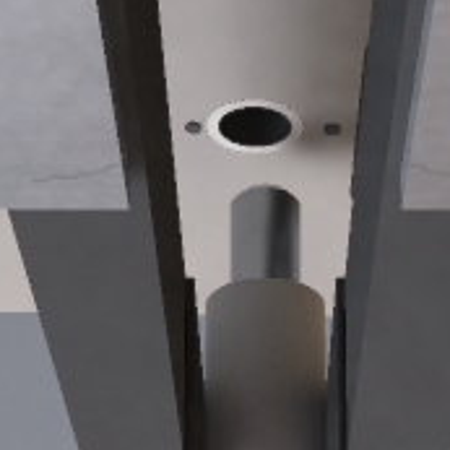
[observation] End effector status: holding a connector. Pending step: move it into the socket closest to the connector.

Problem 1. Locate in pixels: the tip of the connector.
[265, 197]
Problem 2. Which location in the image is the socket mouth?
[254, 126]
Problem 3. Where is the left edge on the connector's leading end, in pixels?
[240, 197]
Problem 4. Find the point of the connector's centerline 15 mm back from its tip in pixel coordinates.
[265, 315]
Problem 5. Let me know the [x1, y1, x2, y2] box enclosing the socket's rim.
[218, 106, 291, 146]
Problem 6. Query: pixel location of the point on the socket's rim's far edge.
[254, 146]
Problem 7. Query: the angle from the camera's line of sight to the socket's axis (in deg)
59
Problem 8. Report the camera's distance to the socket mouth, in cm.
19.1 cm
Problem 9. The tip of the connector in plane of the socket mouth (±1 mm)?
no
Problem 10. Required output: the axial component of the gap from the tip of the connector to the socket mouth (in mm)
7
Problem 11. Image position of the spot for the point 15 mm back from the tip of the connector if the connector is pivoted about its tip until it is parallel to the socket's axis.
[263, 317]
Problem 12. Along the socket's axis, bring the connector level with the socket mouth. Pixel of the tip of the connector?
[266, 141]
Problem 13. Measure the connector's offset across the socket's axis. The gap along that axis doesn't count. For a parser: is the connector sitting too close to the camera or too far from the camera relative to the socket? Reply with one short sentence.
It is too far from the camera.
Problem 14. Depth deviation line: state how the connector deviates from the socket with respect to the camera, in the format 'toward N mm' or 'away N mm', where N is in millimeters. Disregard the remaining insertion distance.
away 3 mm
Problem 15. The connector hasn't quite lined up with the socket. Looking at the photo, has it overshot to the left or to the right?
It has overshot to the right.
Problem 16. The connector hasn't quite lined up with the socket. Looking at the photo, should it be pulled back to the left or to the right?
It should be pulled back to the left.
